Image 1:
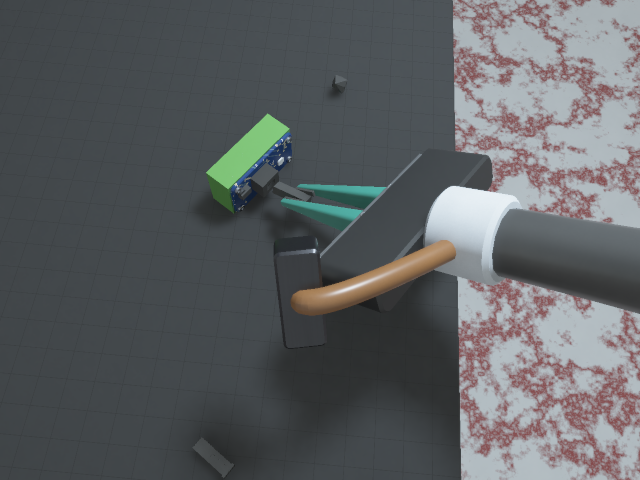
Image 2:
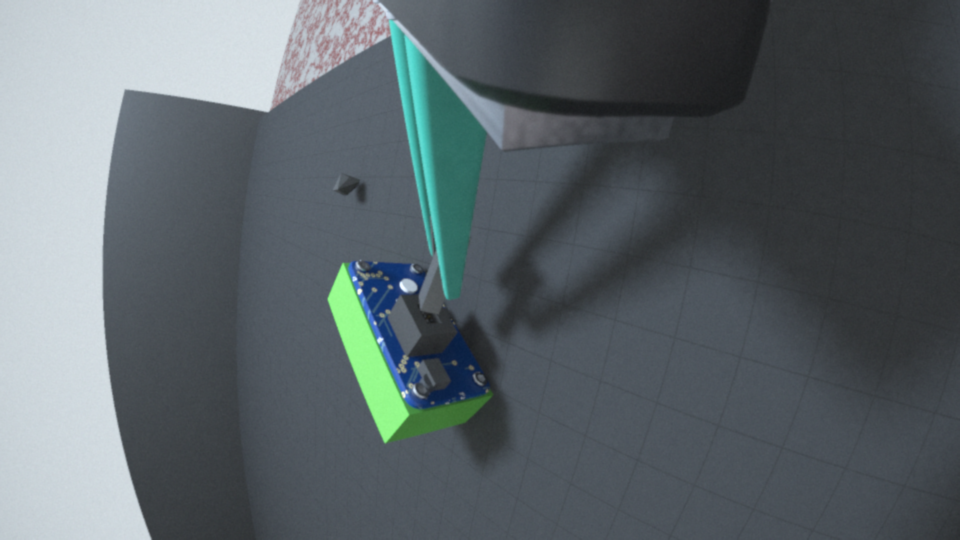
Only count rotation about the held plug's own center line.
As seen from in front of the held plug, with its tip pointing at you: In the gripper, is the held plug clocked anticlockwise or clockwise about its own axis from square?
Anticlockwise

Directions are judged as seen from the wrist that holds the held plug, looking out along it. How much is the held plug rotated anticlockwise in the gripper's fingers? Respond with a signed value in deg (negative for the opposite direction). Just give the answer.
-11

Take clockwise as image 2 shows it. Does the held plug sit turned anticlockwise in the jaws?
No

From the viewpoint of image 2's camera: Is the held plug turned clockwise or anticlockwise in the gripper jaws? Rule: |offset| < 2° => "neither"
Clockwise
